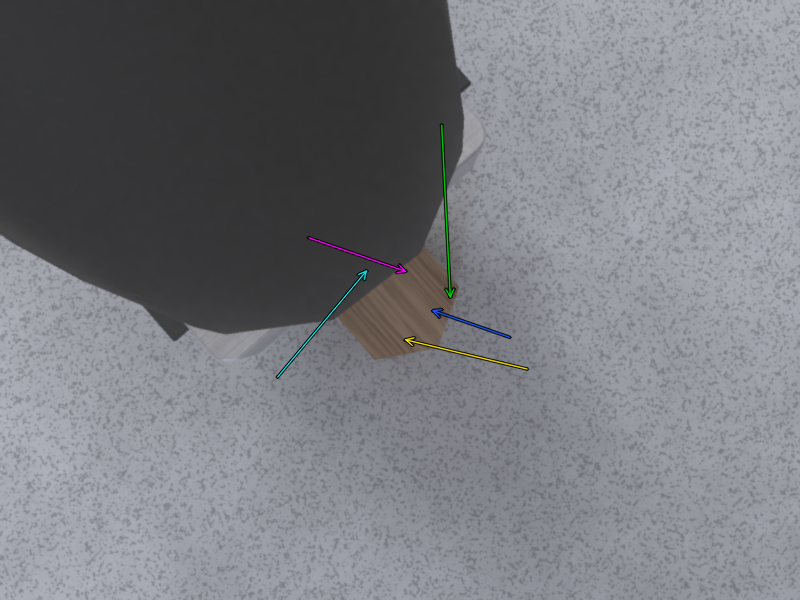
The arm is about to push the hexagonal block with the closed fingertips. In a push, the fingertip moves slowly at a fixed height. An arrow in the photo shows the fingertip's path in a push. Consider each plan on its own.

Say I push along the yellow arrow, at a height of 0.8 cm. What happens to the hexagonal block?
It slides, and turns clockwise by about 30° (seen from above).

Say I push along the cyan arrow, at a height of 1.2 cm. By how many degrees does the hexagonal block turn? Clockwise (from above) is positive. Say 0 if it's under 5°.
35
